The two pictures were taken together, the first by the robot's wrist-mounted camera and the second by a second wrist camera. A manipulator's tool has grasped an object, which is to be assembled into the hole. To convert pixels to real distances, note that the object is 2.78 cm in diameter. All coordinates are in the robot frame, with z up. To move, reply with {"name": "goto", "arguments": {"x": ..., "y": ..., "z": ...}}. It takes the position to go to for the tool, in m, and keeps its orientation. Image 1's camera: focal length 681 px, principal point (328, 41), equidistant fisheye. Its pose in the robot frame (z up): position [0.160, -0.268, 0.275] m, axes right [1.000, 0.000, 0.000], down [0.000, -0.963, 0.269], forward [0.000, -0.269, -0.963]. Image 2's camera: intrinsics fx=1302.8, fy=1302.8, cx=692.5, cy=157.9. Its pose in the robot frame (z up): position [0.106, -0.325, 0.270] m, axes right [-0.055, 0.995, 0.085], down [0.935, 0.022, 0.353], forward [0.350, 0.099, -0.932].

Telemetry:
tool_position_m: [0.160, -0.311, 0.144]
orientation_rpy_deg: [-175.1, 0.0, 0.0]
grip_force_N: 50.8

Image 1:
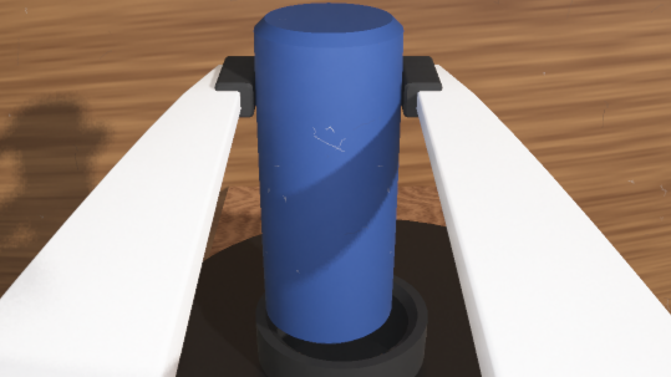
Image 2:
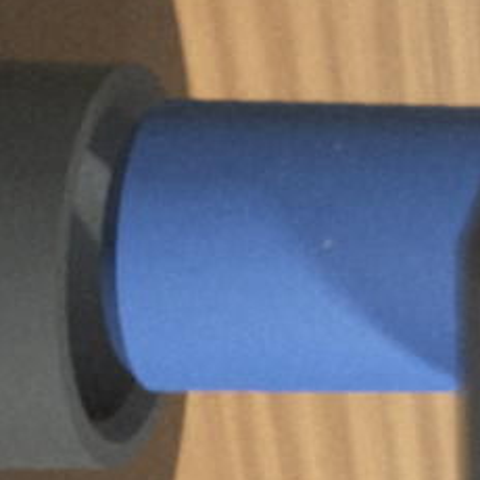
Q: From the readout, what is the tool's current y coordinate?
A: -0.311 m
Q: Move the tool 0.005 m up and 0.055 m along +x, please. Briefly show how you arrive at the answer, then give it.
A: Now at [0.160, -0.311, 0.144]
Move by [0.055, 0.000, 0.005]
x: 0.160 + 0.055 = 0.215
y: -0.311 + 0.000 = -0.311
z: 0.144 + 0.005 = 0.149
Answer: {"name": "goto", "arguments": {"x": 0.215, "y": -0.311, "z": 0.149}}
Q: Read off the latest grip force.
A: 50.8 N
